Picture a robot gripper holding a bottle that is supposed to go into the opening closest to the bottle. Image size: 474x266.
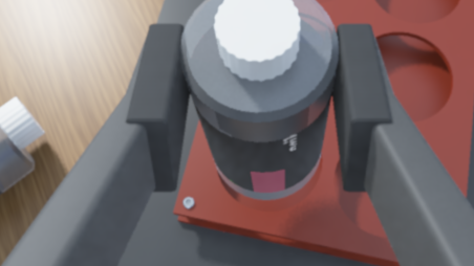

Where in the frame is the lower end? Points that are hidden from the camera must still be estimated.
(267, 147)

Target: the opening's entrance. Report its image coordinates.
(269, 158)

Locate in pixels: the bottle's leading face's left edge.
(218, 147)

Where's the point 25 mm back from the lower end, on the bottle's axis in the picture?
(265, 126)

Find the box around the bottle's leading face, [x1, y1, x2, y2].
[218, 102, 316, 195]

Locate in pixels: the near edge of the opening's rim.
(268, 211)

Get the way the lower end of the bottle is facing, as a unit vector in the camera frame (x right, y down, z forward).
[0.02, 0.42, 0.91]

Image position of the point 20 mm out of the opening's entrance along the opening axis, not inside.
(269, 144)

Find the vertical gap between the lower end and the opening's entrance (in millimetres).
35.3 mm

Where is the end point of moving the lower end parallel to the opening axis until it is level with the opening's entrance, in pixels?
(267, 172)

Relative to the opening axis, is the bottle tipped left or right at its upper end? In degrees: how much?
left, 1°

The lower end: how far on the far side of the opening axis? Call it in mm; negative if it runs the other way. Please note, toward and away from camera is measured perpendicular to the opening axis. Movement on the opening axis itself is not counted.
-6.5

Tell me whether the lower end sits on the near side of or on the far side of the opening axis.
near side
